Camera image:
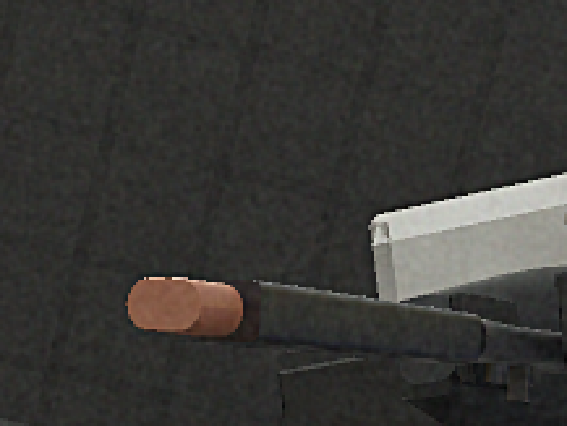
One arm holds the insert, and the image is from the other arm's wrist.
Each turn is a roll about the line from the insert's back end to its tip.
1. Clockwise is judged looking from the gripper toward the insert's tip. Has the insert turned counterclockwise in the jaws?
Yes
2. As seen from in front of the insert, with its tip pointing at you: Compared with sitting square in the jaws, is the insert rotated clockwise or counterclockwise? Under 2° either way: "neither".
Clockwise
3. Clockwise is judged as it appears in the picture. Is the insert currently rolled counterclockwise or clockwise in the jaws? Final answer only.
Clockwise
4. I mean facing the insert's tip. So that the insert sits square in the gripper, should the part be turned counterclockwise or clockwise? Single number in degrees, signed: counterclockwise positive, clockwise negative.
12
